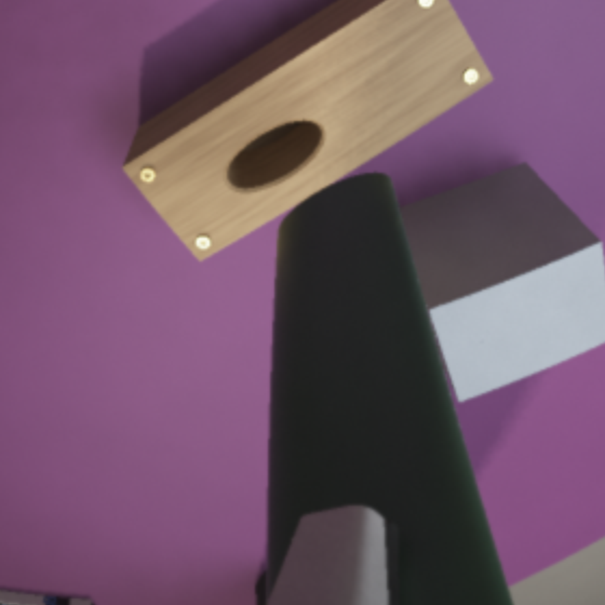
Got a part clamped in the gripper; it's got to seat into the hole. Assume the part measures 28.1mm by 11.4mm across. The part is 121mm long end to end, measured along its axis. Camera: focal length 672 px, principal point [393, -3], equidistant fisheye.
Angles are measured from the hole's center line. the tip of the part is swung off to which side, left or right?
right
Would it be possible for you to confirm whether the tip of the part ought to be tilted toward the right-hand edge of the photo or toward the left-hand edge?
It ought to be tilted toward the left-hand edge.
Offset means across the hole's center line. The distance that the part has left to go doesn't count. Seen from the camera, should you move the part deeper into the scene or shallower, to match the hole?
Deeper
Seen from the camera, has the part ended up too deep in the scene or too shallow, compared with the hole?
Too shallow
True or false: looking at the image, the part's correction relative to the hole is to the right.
False
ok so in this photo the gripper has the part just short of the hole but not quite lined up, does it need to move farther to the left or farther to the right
farther to the left
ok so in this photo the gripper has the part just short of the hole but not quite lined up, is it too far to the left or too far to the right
too far to the right
